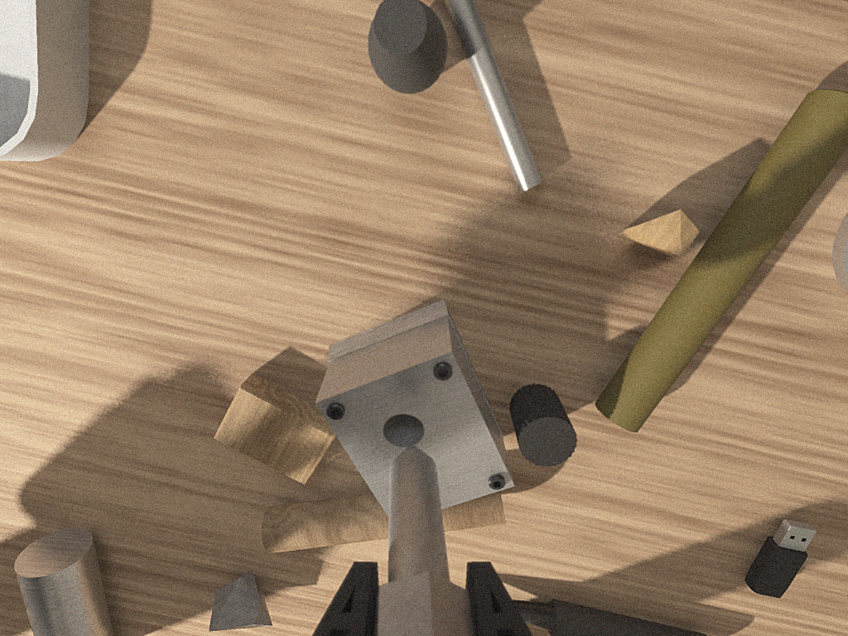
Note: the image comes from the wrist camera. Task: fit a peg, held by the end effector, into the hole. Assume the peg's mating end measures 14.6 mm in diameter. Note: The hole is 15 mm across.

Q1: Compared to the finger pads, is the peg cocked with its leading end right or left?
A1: left
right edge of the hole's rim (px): (424, 431)
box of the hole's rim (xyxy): [383, 413, 424, 447]
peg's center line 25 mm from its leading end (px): (415, 512)

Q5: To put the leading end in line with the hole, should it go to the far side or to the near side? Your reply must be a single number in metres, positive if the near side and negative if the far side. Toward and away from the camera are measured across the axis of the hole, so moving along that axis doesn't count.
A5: -0.0050

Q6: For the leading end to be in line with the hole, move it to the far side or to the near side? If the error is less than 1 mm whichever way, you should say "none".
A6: far side
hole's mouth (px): (403, 430)

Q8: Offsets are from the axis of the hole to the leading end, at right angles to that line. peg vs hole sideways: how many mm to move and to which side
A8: 3.2 mm, left

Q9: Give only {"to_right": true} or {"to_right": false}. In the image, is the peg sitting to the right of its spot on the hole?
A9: {"to_right": true}
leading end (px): (412, 451)
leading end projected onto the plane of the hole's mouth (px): (413, 419)
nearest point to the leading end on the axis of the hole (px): (401, 462)

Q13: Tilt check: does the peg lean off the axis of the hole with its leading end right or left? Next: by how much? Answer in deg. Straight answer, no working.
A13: 3.2° left
